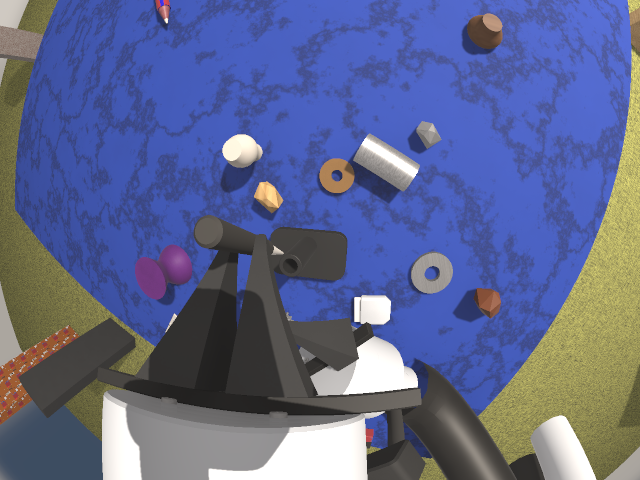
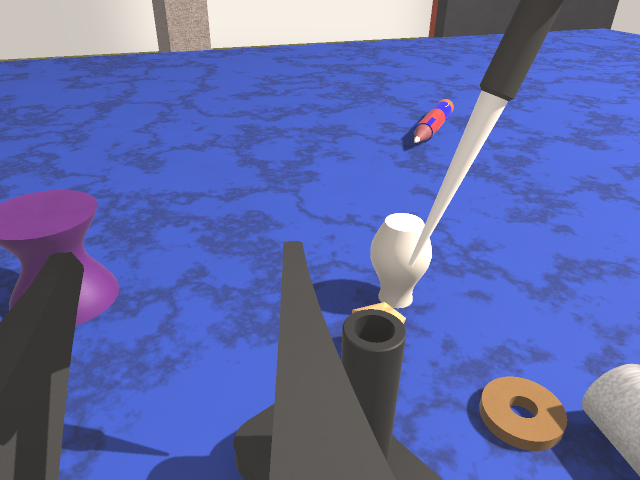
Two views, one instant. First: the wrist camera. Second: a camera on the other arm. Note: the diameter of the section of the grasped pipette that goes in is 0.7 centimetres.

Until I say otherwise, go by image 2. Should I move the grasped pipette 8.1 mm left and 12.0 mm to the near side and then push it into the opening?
Not yet. Tilt the grasped pipette's tail end 18° left and 12° to the near side, pivoting on its leading end. Then make that move, and slide it straight in.
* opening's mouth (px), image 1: (290, 265)
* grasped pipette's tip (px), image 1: (282, 253)
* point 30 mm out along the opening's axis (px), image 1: (277, 281)
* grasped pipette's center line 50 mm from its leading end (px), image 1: (265, 248)
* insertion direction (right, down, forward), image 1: [0.18, -0.21, 0.96]
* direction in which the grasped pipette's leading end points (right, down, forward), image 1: [0.03, 0.13, 0.99]
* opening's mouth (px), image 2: (374, 328)
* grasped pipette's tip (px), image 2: (410, 265)
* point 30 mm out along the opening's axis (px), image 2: (383, 237)
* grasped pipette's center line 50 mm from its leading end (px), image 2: (494, 95)
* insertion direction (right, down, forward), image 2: [-0.02, 0.86, 0.51]
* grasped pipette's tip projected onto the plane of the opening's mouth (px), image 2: (405, 306)
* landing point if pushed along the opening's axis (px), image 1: (289, 247)

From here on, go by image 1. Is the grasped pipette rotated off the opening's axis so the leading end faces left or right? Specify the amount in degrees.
left, 8°

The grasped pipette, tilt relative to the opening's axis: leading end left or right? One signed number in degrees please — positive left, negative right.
8

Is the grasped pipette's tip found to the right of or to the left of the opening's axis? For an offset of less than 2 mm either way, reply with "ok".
ok

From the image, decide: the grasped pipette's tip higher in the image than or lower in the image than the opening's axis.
higher

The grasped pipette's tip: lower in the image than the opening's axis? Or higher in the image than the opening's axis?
higher
